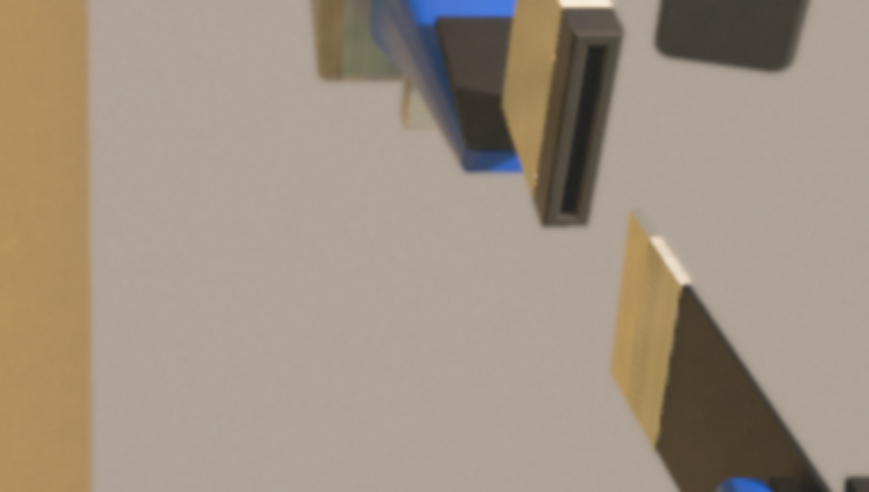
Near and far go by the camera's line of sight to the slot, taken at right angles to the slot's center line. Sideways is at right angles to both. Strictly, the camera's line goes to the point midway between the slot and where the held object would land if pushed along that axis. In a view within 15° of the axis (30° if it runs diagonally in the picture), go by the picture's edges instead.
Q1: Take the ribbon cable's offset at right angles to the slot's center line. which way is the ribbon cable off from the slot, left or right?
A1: left

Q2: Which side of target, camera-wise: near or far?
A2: Far.

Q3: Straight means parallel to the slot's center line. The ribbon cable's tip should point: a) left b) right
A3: b

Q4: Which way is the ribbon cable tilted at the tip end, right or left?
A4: Left

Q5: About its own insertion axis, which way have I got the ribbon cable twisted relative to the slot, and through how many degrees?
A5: Counterclockwise, through 4 degrees.

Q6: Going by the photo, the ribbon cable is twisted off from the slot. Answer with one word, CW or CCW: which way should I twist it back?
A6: CW

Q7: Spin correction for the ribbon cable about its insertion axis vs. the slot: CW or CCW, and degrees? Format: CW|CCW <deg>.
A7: CW 4
